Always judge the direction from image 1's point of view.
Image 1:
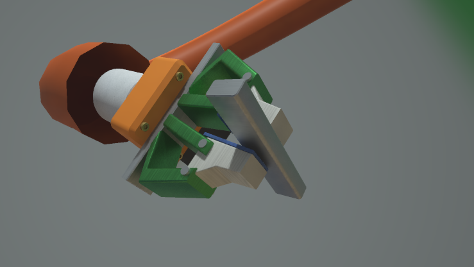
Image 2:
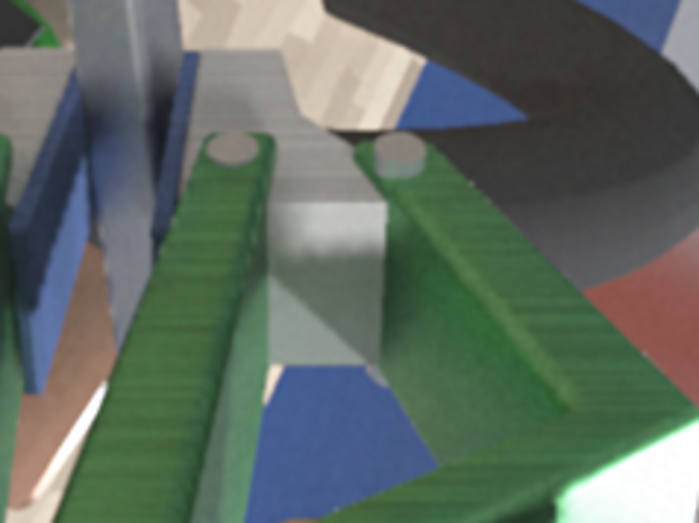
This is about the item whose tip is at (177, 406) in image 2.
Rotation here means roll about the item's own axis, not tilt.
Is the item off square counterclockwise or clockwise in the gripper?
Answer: counterclockwise
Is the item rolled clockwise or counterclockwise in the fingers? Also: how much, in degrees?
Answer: counterclockwise, 9 degrees
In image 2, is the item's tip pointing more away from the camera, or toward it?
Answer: away
